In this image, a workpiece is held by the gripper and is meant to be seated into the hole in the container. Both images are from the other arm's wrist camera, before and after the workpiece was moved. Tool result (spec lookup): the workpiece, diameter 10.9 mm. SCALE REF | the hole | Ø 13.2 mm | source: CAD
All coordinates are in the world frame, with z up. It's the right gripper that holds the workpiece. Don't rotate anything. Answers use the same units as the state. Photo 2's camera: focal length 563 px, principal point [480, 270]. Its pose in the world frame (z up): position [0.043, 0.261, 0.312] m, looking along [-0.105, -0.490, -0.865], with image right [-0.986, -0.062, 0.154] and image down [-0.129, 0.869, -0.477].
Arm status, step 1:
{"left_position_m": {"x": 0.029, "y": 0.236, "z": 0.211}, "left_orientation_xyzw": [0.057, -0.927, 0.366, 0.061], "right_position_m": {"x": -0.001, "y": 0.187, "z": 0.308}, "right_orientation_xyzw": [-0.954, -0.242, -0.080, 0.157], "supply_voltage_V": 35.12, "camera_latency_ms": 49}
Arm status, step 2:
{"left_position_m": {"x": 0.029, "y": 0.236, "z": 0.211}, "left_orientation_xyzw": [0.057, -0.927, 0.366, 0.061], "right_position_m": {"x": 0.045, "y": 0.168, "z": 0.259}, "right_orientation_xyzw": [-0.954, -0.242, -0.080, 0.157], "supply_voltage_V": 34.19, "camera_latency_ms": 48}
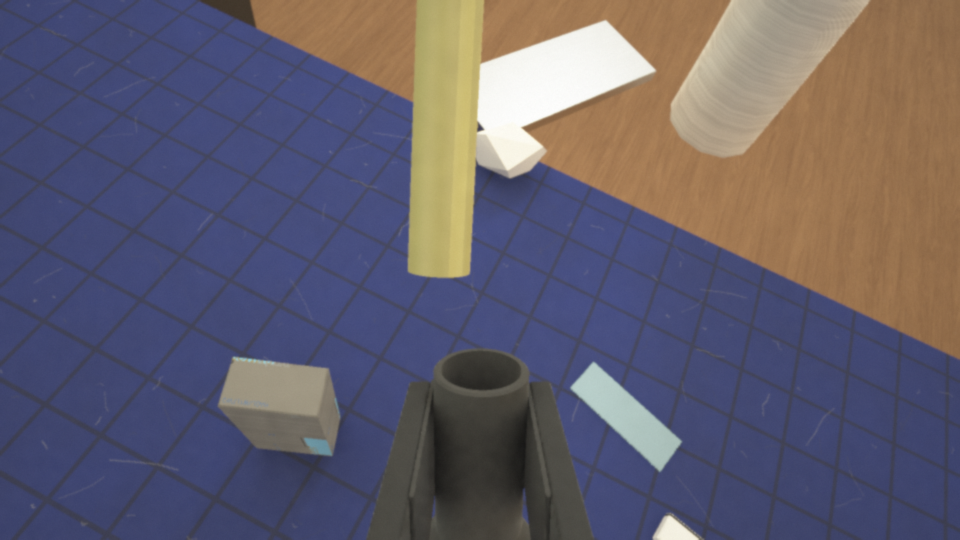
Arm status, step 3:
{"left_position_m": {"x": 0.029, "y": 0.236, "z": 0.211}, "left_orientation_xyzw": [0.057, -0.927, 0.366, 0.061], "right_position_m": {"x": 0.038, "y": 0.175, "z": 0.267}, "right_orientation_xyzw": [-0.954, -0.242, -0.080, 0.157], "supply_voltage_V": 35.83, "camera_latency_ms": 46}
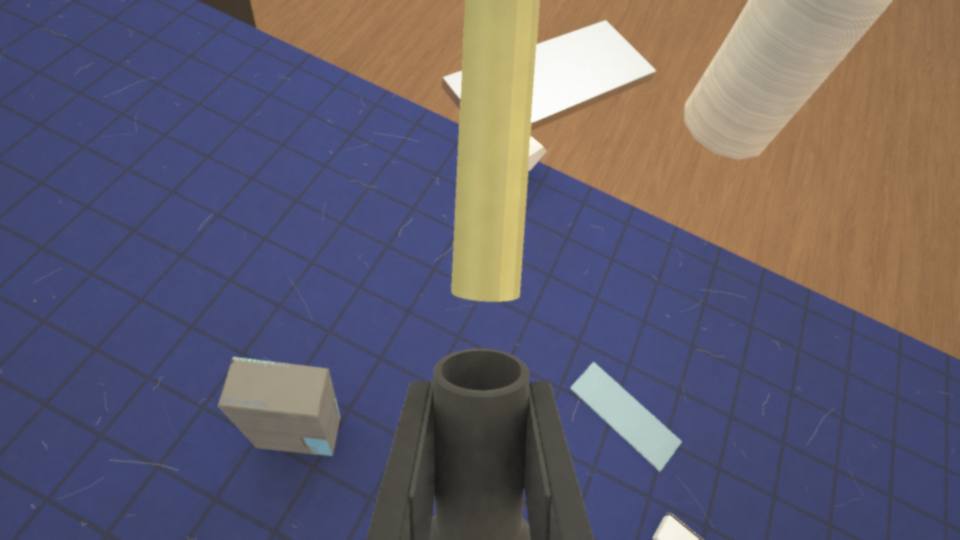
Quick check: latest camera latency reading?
46 ms

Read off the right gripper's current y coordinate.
0.175
